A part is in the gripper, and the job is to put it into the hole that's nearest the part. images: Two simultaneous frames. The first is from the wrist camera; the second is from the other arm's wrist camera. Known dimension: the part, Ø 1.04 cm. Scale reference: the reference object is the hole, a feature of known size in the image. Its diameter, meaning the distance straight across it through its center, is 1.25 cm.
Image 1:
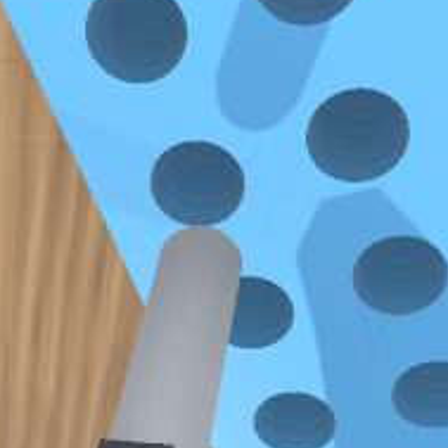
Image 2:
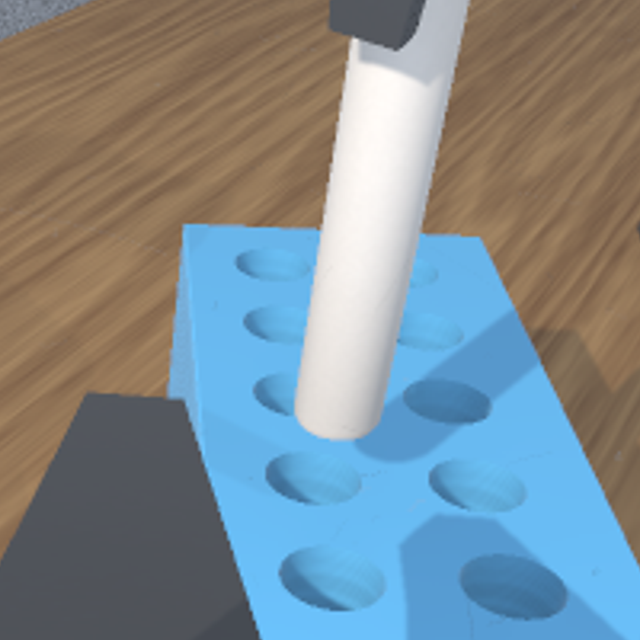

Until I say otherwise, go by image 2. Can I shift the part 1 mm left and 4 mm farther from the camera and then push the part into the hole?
No. Tilt the part's rear end 2 deg farther from the camera, pivoting on its leading end. Then make that move, and slide it straight in.
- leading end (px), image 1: (201, 257)
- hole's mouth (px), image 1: (197, 184)
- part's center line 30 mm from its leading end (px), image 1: (165, 417)
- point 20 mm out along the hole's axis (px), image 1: (175, 269)
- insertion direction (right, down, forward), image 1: [0.19, -0.68, 0.70]
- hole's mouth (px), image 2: (313, 477)
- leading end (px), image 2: (336, 418)
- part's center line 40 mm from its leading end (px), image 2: (399, 73)
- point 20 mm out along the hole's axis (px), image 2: (340, 335)
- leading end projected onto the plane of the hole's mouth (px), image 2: (320, 496)
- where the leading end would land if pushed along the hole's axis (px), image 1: (212, 211)
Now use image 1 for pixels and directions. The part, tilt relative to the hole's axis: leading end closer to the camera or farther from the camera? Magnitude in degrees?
closer, 2 deg
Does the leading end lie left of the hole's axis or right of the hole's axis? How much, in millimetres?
right, 3 mm
